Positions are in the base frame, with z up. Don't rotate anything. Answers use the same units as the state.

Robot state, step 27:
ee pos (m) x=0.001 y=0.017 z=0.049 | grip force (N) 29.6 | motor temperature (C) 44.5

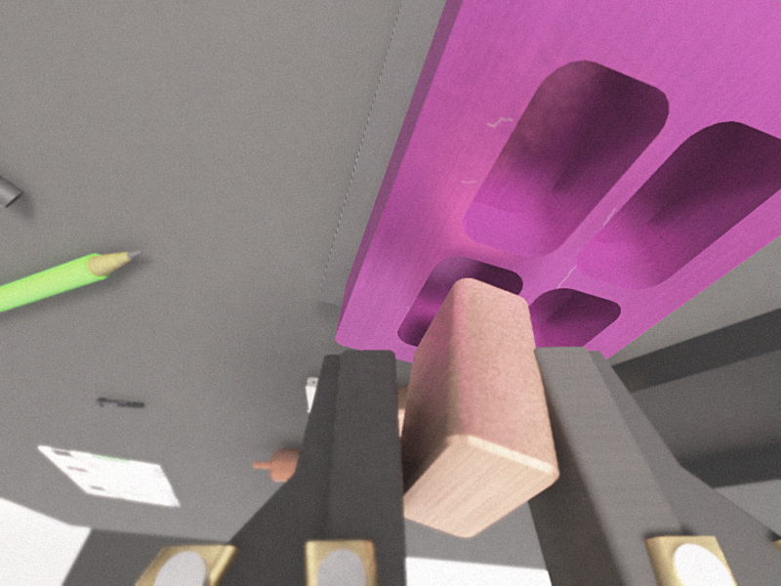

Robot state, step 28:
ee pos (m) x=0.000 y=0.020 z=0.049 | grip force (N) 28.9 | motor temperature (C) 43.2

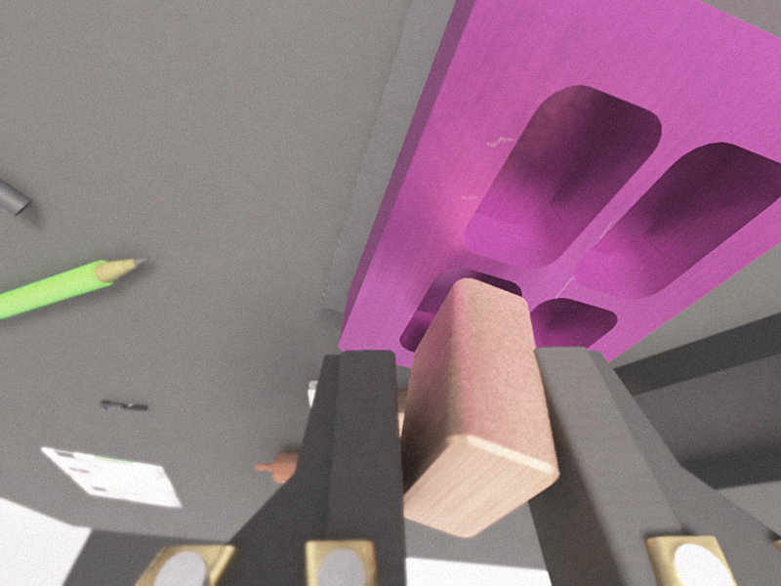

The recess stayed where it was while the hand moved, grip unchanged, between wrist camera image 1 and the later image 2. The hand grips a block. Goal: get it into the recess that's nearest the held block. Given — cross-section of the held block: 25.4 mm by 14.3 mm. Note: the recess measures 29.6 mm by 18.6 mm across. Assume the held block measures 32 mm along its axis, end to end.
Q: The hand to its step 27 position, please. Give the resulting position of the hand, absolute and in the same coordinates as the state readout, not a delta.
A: x=0.001 y=0.017 z=0.049
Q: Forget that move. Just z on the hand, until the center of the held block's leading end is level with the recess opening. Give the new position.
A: x=0.000 y=0.020 z=0.043
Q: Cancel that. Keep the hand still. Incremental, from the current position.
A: x=0.000 y=0.000 z=0.000
